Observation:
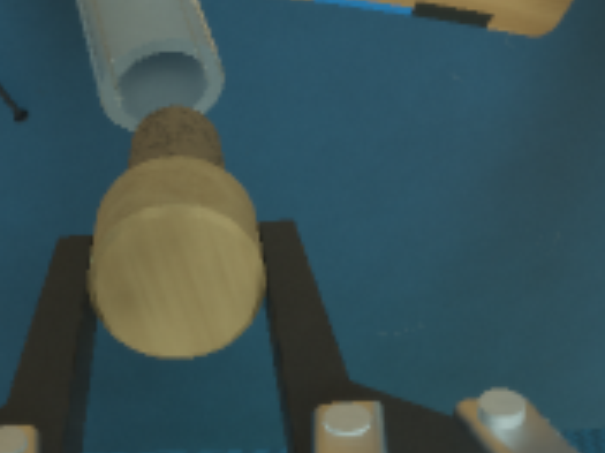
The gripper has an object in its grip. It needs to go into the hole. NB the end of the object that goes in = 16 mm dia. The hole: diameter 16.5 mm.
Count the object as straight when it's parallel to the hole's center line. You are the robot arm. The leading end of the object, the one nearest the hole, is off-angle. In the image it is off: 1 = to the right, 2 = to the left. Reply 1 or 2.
1

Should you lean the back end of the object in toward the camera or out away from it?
away

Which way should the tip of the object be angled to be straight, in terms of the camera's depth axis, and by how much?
Toward the camera, 26°

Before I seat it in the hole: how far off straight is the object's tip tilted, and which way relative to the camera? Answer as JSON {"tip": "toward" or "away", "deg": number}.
{"tip": "away", "deg": 26}
